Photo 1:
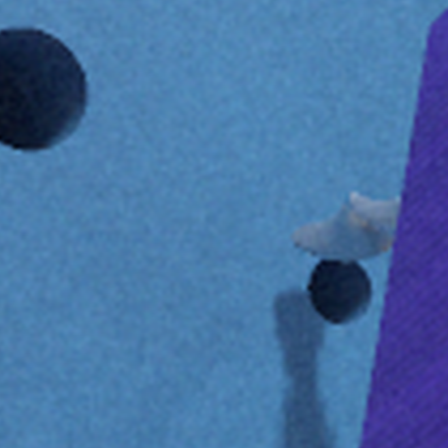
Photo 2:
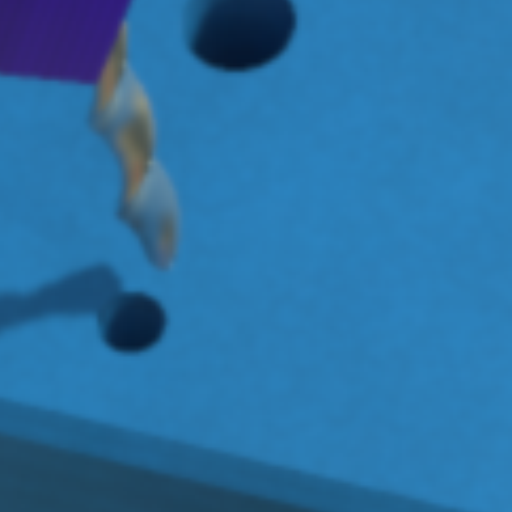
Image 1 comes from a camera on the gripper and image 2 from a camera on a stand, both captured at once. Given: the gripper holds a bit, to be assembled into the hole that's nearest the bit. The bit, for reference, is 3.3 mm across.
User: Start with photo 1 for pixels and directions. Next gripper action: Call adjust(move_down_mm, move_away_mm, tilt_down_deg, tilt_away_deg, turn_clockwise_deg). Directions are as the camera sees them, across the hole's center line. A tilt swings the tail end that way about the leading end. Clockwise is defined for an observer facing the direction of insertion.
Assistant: adjust(2.8, 1.5, -3, 4, 0)
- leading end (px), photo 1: (321, 236)
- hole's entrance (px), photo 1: (340, 289)
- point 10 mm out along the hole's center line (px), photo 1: (435, 253)
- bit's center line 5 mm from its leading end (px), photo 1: (363, 224)
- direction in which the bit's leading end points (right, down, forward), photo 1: [-0.52, 0.17, 0.84]
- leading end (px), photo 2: (156, 246)
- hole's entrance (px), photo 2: (131, 322)
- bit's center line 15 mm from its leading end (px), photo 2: (109, 87)
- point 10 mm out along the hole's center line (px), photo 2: (116, 225)
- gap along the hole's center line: 2.9 mm
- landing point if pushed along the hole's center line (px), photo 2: (161, 274)
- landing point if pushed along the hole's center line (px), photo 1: (295, 247)
